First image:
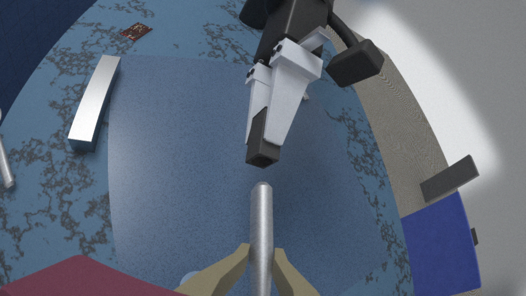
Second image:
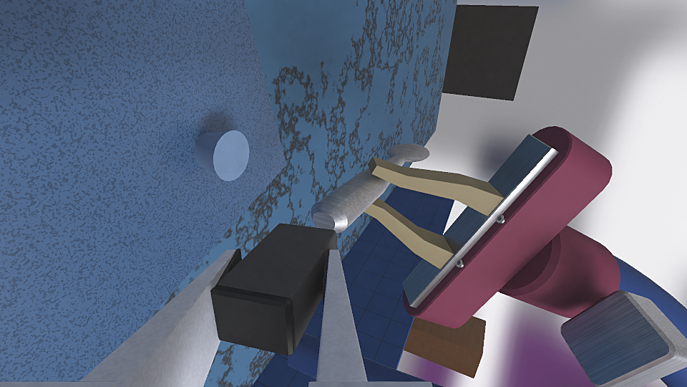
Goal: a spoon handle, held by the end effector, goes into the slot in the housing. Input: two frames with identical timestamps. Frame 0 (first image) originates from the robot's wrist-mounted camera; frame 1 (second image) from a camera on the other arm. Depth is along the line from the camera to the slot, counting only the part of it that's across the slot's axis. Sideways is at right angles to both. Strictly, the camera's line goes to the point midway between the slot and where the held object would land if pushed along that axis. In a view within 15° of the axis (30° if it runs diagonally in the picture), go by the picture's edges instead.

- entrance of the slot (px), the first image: [261, 161]
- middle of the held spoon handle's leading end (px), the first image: [261, 185]
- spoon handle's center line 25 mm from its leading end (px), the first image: [261, 221]
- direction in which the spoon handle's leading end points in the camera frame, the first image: [0.01, -0.80, 0.60]
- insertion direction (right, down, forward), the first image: [0.12, -0.88, 0.46]
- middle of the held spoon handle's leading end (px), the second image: [323, 221]
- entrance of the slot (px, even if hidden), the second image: [307, 246]
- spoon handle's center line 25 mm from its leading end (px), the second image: [351, 199]
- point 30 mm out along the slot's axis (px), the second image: [332, 212]
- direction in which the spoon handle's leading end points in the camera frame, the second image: [-0.44, 0.33, -0.83]
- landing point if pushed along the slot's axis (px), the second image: [308, 241]
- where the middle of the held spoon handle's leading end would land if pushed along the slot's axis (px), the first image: [264, 162]

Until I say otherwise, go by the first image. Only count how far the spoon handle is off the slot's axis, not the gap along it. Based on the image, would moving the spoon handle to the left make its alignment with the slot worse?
No

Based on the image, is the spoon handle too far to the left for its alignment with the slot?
No

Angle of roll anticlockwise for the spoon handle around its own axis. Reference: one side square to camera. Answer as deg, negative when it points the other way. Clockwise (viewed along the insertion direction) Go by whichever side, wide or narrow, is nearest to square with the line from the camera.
-25

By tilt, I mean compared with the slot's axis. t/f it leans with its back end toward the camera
true

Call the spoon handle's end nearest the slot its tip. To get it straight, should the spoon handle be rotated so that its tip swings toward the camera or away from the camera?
Toward the camera

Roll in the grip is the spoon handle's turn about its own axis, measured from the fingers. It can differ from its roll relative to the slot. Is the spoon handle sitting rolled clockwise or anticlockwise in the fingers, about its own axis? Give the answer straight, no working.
clockwise

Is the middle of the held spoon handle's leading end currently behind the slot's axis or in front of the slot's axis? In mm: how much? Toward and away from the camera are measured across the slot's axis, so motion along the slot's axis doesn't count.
0.5 mm behind

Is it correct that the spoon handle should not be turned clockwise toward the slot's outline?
No

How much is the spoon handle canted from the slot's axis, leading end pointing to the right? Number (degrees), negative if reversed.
-6

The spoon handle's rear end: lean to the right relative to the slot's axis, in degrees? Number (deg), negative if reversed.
+6

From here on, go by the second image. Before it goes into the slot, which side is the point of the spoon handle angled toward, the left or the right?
It's angled toward the left.
